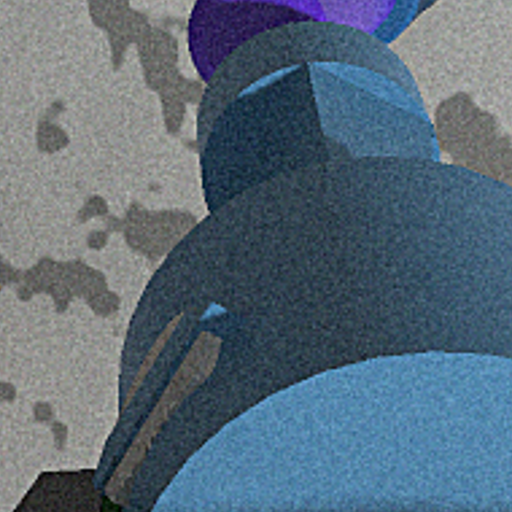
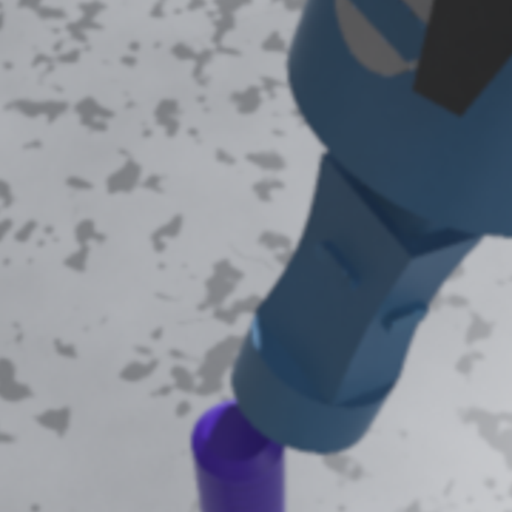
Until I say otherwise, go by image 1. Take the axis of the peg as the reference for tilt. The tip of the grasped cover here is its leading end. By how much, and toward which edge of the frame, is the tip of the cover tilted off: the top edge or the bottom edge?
14° toward the top edge

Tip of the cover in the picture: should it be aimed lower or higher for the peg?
lower

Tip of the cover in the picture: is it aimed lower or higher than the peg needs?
higher

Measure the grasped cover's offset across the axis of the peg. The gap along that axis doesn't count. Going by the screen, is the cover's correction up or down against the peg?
The correction is up on the screen.

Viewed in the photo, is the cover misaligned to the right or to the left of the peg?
Right

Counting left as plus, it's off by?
-6.1 mm

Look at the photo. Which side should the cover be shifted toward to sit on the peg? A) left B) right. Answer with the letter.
A

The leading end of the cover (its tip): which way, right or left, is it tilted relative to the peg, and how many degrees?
Left, 15°

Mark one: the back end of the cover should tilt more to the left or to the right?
left
